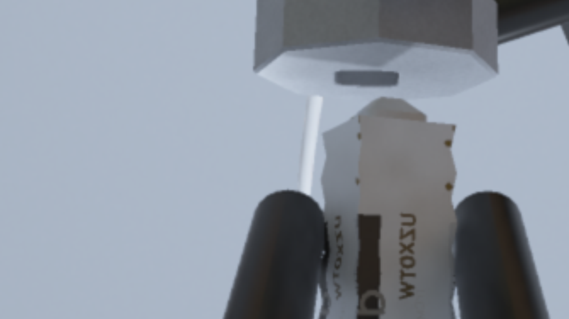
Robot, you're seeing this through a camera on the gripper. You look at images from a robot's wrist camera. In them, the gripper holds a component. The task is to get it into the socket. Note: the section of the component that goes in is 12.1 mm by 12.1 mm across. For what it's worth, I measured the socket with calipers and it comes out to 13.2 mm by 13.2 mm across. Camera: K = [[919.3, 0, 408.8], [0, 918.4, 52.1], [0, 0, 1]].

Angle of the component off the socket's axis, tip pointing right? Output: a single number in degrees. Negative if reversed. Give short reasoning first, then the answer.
Tip at (387, 100)
30 mm back along its center line: (386, 265)
If it were straight, that would be at (386, 265)
The difference has a component of 0.0 px left
At about 5.63 px/mm, that's 0.0 / 5.63 = 0.0 mm
Its back end leans asin(0.0 / 30) = 0° that way
=> 0
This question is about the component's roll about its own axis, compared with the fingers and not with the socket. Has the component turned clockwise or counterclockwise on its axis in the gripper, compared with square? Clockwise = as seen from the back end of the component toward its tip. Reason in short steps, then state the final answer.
Across its tip, its midline runs from (375, 99) to (399, 101)
Square in the fingers, that would run from (374, 100) to (401, 100)
So it's rolled about 24° clockwise
=> Clockwise
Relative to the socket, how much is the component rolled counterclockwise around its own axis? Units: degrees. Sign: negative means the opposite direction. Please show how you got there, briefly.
Across its tip, its midline runs from (375, 99) to (399, 101)
Matched to the socket, that would run from (374, 100) to (401, 100)
So it's rolled about 22° clockwise
=> -22
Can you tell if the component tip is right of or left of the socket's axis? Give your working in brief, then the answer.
Tip at (387, 100), socket at (366, 79)
Gap along the axis ≈ 8.0 mm
Pushed straight in, it lands at (388, 59)
Its miss has a component of 21.1 px right
Scale that way ≈ 5.08 px/mm
Offset = 21.1 / 5.08 = 4.2 mm
=> Right
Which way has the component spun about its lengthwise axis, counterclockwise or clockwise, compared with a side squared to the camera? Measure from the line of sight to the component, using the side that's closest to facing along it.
Clockwise
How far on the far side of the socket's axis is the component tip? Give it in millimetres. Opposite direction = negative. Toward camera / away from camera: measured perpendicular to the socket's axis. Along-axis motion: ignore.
-15.3
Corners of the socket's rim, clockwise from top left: (333, 70), (400, 71), (397, 87), (335, 86)
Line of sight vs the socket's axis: 76°
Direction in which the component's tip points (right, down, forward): [0.00, -0.96, 0.27]
